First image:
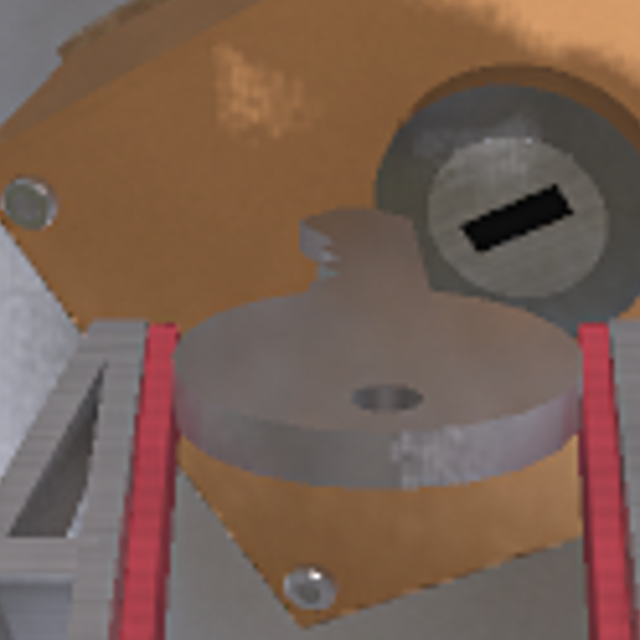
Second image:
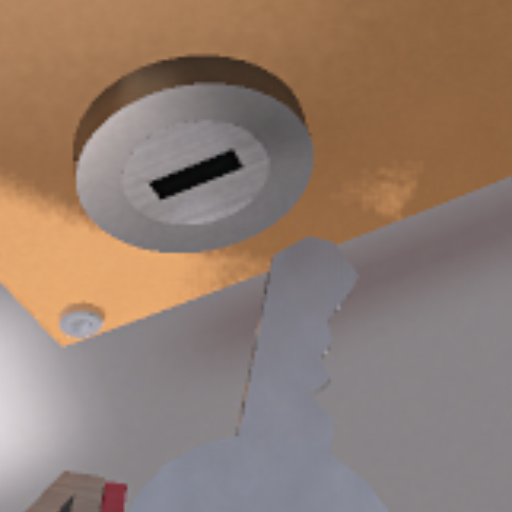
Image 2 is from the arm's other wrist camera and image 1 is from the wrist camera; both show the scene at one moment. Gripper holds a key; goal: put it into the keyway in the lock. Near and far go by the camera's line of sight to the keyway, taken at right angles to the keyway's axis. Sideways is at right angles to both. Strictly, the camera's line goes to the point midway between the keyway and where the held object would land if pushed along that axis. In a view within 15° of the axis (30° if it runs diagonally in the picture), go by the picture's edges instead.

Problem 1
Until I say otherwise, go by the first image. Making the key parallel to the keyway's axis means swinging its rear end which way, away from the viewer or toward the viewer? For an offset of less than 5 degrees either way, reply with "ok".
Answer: away

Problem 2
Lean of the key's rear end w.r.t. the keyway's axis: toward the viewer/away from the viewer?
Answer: toward

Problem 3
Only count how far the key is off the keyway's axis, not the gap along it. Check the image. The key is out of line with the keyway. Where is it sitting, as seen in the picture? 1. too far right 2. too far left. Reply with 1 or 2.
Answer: 2

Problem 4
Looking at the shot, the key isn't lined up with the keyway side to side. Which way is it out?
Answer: Left

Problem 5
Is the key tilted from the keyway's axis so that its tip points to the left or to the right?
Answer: left

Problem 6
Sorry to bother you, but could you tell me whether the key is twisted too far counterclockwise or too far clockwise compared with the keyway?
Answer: Clockwise
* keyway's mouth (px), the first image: (516, 219)
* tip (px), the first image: (353, 223)
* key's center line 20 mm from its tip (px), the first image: (366, 307)
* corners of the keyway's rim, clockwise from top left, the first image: (459, 224), (556, 183), (574, 213), (478, 254)
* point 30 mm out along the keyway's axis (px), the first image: (430, 431)
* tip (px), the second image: (318, 244)
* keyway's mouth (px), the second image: (196, 174)
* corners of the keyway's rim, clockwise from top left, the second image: (147, 182), (232, 148), (244, 167), (160, 200)
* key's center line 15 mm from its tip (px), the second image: (294, 384)
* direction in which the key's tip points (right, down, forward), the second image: [0.17, -0.77, 0.61]
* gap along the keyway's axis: 7 mm
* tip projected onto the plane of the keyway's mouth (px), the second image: (303, 190)
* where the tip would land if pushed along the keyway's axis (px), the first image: (377, 180)

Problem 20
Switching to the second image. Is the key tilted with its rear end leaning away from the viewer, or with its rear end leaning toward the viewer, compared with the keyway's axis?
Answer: away

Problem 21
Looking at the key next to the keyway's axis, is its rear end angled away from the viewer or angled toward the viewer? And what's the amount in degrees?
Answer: 6 degrees away
